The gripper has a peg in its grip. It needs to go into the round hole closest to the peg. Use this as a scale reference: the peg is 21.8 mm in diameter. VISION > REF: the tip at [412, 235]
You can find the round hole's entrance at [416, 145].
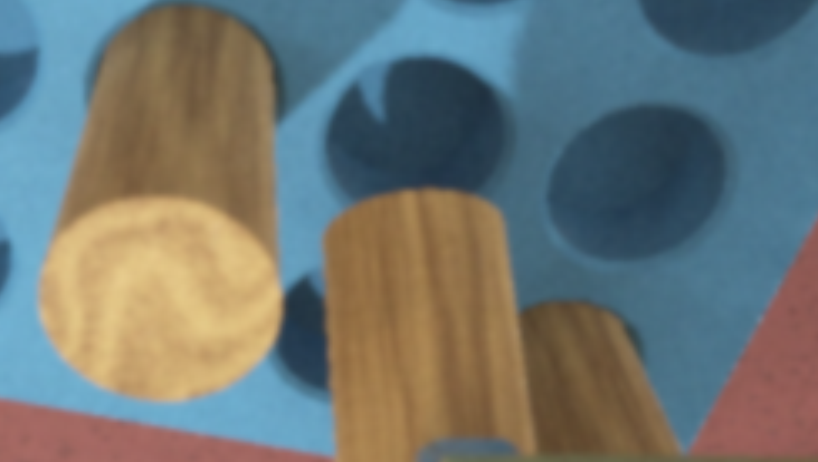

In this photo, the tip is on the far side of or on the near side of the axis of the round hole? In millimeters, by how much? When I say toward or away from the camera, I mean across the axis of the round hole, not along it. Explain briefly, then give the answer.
Tip at [412, 235], round hole at [416, 145]
Gap along the axis ≈ 11.3 mm
Pushed straight in, it lands at [401, 192]
Its miss has a component of 42.0 px to the far side
Scale that way ≈ 6.97 px/mm
Offset = 42.0 / 6.97 = 6.0 mm
Answer: Far side, 6.0 mm
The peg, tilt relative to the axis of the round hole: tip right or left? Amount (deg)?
Right, 7°
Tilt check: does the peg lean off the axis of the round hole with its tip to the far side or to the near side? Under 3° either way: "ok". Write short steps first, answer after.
Tip at [412, 235]
20 mm back along its center line: [427, 390]
If it were straight, that would be at [434, 327]
The difference has a component of 76.3 px to the far side
At about 7.33 px/mm, that's 76.3 / 7.33 = 10.4 mm
Its back end leans asin(10.4 / 20) = 31° that way, so its tip points to the near side
Answer: Near side
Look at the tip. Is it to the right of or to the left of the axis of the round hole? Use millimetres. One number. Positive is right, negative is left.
-3.2
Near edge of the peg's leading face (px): [392, 193]
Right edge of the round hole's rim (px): [505, 120]
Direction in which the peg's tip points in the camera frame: [-0.02, -0.90, 0.43]
